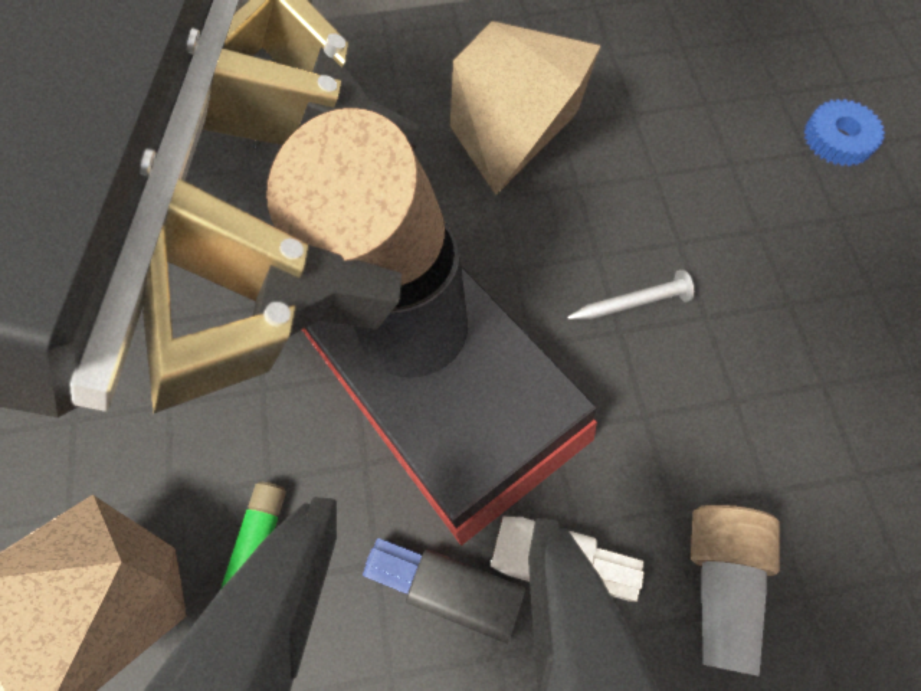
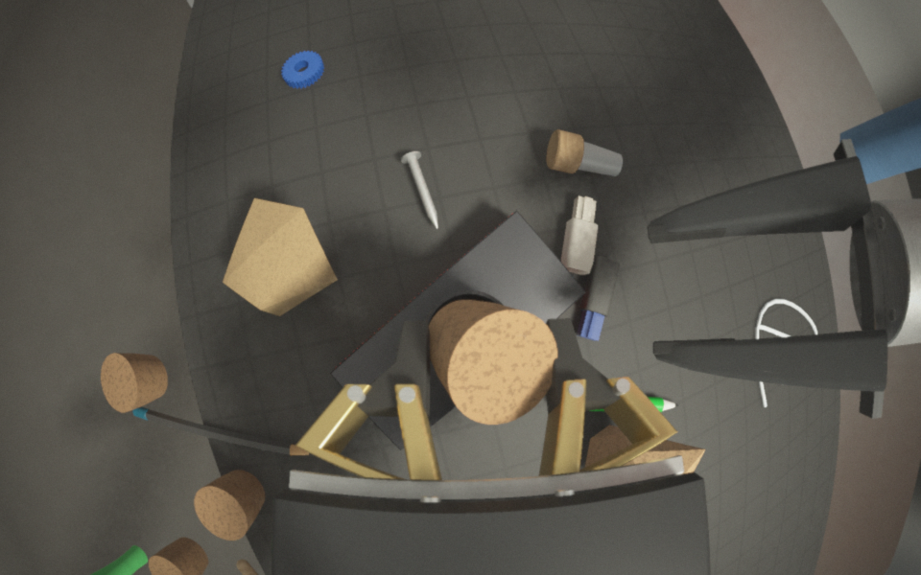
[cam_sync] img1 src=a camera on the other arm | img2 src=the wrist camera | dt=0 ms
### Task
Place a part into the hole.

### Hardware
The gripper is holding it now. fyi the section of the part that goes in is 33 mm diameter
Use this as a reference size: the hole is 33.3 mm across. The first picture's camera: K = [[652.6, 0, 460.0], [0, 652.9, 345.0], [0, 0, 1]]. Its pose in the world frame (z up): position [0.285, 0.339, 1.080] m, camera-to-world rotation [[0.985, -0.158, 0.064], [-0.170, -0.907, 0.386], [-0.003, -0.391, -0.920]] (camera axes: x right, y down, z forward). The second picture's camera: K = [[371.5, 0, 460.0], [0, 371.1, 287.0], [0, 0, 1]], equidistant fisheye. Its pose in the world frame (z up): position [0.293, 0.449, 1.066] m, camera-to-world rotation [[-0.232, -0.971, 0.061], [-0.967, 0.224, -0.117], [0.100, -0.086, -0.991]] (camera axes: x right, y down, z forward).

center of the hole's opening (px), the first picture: (394, 256)
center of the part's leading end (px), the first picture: (393, 234)
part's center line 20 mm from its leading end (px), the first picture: (365, 207)
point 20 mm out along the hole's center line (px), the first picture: (381, 209)
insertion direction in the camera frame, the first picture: [0.07, 0.47, 0.88]
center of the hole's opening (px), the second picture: (469, 337)
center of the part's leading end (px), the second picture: (463, 338)
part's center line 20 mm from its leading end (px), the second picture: (485, 354)
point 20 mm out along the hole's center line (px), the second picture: (472, 344)
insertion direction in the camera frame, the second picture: [-0.02, 0.02, 1.00]
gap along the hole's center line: 6.5 mm
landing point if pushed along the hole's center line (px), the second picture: (463, 336)
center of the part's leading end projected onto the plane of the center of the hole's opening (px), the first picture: (396, 248)
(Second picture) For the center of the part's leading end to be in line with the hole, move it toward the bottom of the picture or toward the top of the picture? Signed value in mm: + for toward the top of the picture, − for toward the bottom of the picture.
-0.4
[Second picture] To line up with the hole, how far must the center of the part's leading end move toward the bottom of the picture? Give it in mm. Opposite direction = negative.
0.4
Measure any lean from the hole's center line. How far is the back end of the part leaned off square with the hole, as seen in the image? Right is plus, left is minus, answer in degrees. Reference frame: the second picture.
19°
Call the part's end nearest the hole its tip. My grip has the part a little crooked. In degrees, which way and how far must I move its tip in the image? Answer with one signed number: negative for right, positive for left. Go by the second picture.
-19°
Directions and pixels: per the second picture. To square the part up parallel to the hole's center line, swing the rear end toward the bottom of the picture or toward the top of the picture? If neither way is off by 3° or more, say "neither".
up
